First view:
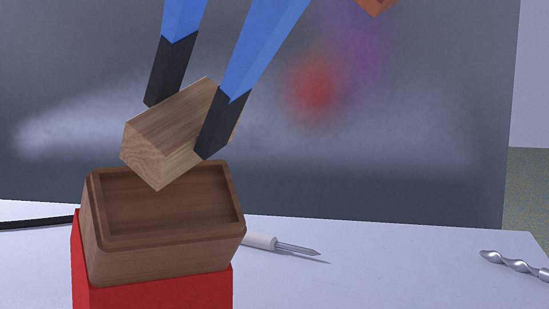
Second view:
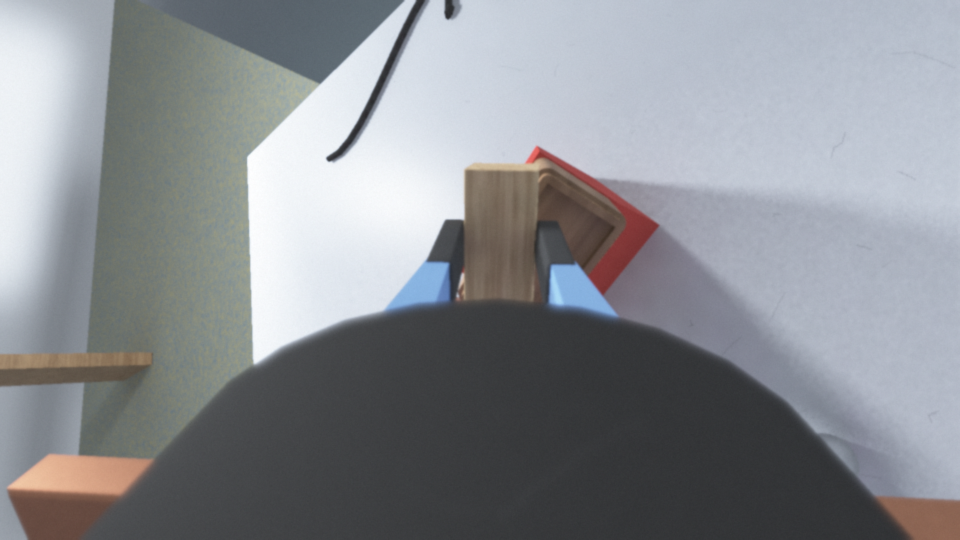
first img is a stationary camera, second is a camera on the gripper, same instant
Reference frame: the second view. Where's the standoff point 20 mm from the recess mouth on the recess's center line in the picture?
(541, 282)
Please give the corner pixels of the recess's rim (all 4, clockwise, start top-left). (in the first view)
(98, 173), (221, 164), (239, 221), (110, 235)
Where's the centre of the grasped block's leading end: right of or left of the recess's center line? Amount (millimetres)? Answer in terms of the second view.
12.7 mm left
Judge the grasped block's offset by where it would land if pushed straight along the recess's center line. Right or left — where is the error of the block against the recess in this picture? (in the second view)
Left
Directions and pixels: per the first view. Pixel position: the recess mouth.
(169, 197)
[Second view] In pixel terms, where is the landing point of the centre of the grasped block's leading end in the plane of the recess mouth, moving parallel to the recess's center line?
(505, 224)
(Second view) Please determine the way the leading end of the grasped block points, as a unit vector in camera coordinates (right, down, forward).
[0.16, -0.29, 0.94]
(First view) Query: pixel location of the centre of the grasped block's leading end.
(177, 148)
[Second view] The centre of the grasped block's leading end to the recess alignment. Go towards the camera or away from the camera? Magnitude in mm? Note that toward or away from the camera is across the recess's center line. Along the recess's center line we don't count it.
17.4 mm away
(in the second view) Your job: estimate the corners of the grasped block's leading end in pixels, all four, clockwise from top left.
(474, 162), (539, 163), (533, 293), (473, 289)
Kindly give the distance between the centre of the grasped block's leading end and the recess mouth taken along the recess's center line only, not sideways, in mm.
8.2
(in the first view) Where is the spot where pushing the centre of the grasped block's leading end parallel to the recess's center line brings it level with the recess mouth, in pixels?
(174, 159)
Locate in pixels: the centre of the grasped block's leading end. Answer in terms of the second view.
(504, 229)
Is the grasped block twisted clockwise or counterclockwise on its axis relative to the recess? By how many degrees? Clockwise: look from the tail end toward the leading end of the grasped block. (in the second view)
32° counterclockwise
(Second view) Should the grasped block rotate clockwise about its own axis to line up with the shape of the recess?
Yes
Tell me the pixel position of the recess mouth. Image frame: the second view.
(539, 264)
